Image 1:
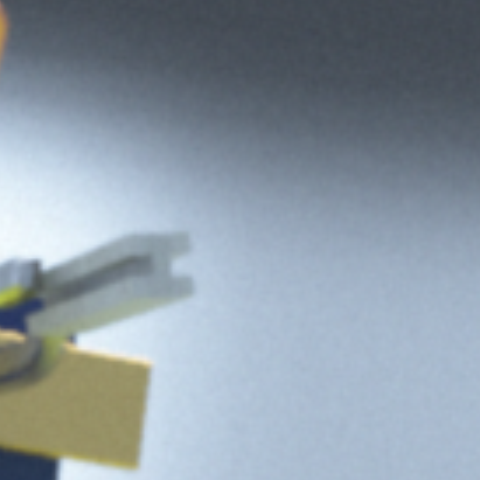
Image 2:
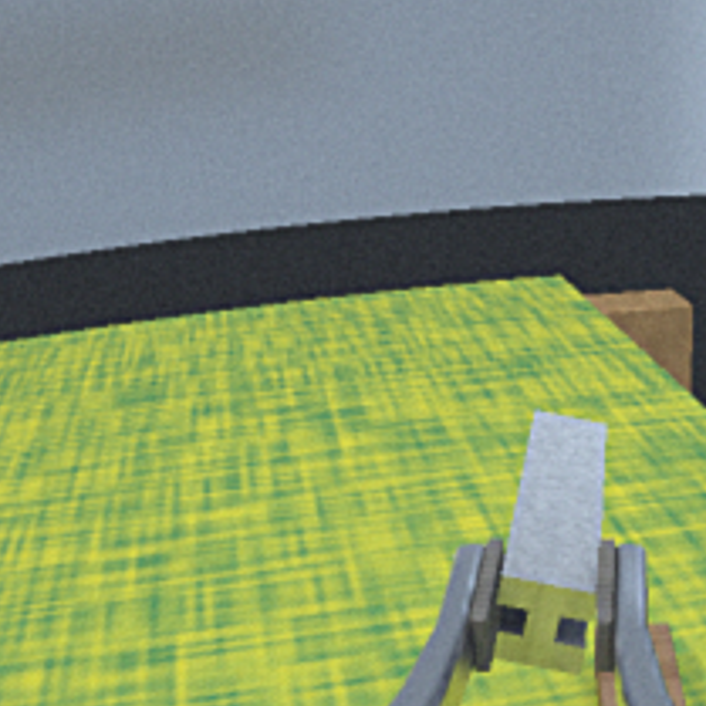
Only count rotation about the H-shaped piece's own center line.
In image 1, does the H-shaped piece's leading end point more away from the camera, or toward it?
Toward
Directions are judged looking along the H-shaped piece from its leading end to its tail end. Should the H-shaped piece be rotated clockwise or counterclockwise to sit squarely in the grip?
Clockwise
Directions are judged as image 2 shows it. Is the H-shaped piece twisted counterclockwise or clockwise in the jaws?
Clockwise
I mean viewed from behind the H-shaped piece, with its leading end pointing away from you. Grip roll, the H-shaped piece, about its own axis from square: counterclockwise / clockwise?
Clockwise
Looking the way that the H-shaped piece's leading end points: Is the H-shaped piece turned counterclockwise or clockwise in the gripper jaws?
Clockwise
